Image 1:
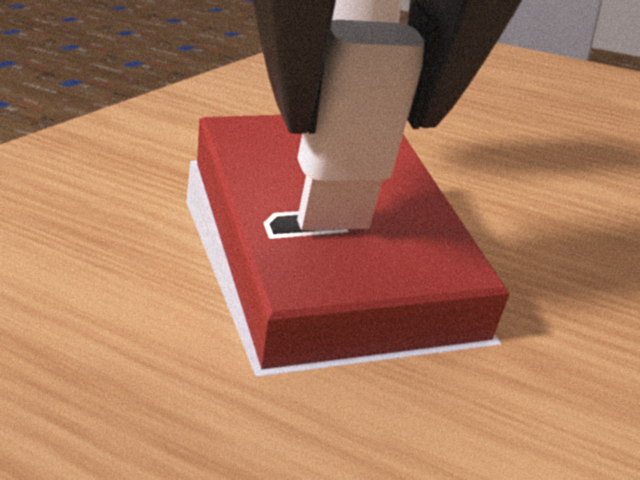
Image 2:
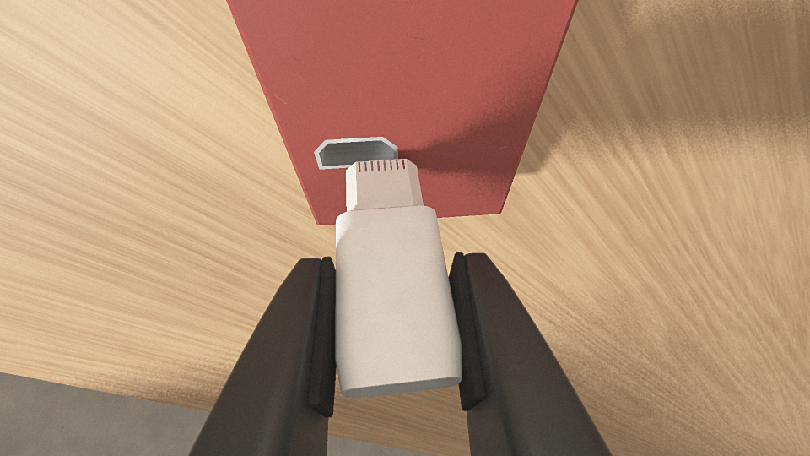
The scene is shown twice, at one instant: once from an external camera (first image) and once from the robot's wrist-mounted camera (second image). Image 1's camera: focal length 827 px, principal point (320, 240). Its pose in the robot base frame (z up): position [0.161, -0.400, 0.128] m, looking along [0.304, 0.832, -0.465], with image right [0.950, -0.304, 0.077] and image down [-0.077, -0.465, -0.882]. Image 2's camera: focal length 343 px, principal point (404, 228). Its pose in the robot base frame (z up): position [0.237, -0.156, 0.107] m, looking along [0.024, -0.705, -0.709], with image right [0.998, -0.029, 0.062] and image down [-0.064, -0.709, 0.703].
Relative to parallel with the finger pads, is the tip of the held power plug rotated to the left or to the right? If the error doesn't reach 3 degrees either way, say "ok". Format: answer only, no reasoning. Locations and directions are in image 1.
left

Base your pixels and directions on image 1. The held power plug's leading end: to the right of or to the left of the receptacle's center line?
right

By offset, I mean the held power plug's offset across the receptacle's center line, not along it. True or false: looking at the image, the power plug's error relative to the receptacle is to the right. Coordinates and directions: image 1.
True

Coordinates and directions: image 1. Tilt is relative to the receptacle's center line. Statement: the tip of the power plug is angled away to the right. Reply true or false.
false

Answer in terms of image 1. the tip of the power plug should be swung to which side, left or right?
right
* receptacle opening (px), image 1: (304, 223)
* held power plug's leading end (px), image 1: (332, 221)
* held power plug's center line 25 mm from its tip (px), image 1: (350, 144)
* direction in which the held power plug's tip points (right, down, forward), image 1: [-0.18, 0.77, 0.61]
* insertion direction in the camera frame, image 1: [-0.13, 0.78, 0.62]
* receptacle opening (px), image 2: (356, 153)
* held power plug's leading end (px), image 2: (381, 169)
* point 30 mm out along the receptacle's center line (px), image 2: (354, 248)
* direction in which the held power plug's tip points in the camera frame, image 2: [-0.11, -0.83, 0.55]
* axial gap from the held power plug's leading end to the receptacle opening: 2.9 mm
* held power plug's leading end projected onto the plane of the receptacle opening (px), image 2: (381, 161)
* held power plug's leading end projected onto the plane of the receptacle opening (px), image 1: (330, 229)

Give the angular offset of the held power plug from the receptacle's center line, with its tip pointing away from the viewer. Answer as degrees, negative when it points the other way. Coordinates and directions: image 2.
0

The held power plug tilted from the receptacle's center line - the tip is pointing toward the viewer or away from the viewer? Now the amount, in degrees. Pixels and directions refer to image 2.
0 degrees

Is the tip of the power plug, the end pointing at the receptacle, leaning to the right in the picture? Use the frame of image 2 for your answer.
No
